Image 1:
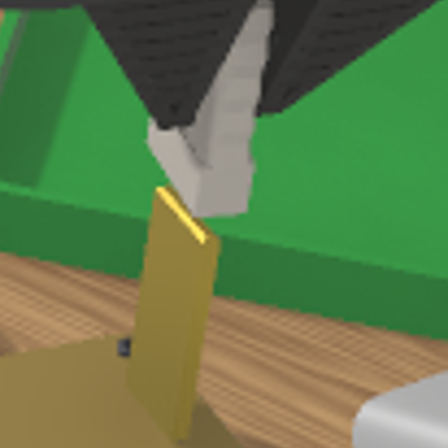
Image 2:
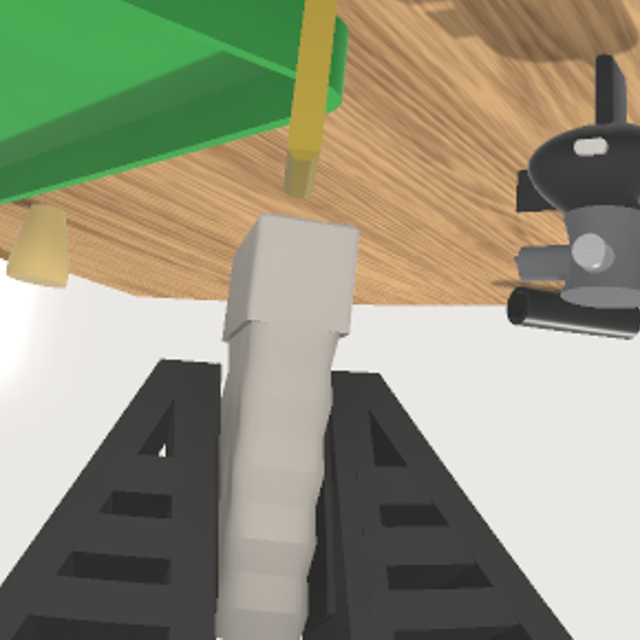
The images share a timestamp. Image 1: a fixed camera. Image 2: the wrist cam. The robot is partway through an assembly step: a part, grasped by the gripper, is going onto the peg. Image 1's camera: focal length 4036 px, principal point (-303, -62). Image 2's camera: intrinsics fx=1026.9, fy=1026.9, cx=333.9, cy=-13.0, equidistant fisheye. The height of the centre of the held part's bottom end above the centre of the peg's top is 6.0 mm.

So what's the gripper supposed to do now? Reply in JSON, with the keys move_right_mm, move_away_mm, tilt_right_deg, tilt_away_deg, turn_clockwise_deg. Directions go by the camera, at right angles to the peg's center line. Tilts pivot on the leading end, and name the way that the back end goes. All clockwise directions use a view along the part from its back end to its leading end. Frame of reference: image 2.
{"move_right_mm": 0.1, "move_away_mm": 0.4, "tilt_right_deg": 0, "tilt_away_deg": 0, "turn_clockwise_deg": -8}
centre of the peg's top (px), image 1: (188, 210)
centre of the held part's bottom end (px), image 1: (195, 178)
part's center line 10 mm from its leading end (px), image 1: (205, 121)
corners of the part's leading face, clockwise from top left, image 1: (145, 142), (197, 138), (247, 214), (193, 219)
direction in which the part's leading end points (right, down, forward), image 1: [-0.08, 0.86, 0.50]
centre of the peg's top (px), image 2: (299, 180)
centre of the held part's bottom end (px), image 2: (291, 241)
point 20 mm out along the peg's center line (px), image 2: (275, 394)
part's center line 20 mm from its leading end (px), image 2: (264, 460)
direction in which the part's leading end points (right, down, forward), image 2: [0.11, -0.89, 0.44]
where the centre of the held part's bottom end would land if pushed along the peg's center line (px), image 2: (298, 179)
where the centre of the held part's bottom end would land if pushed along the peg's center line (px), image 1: (190, 211)
